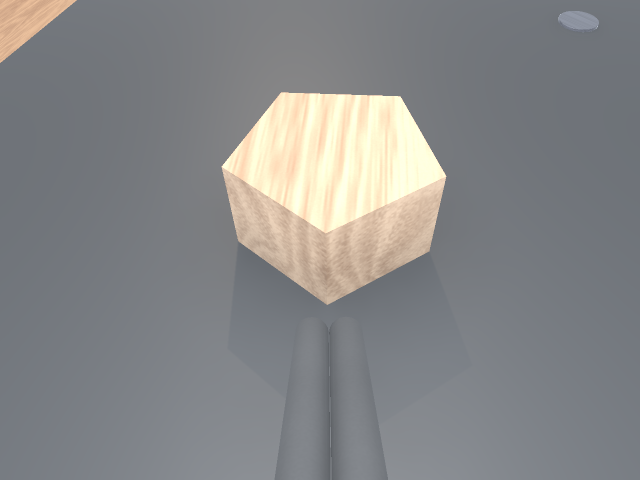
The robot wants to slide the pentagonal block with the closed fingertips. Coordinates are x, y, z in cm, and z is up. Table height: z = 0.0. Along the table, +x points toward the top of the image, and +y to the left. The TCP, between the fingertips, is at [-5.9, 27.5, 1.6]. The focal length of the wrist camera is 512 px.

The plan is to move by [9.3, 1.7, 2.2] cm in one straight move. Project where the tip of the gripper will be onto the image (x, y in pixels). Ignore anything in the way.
[283, 115]

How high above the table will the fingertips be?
3.8 cm

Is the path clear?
No

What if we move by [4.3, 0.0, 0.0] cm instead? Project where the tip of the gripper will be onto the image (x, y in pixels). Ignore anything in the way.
[327, 241]

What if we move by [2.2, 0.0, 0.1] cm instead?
[328, 285]
